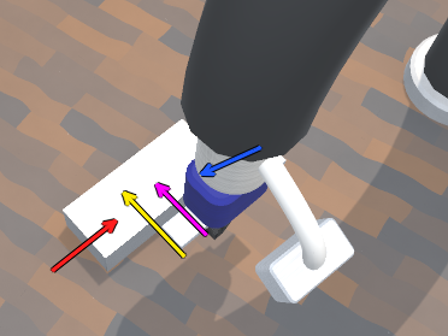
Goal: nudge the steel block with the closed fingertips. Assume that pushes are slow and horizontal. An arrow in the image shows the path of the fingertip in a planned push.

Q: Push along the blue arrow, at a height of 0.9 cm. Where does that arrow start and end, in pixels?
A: From (259, 148) to (202, 173)

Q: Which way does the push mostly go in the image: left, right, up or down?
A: left

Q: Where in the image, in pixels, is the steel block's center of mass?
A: (145, 193)

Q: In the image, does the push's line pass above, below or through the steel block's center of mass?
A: Through it

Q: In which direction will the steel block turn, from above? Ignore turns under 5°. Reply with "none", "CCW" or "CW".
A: none
